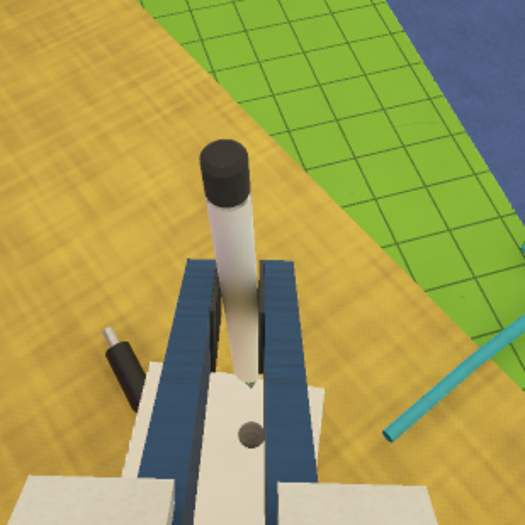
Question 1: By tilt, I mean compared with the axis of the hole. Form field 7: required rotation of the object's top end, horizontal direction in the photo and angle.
Right, 3°
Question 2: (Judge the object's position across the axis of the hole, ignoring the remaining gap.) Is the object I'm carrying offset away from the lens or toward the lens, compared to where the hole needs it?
It's offset toward the lens.
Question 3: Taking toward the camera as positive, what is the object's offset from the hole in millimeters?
2.3 mm
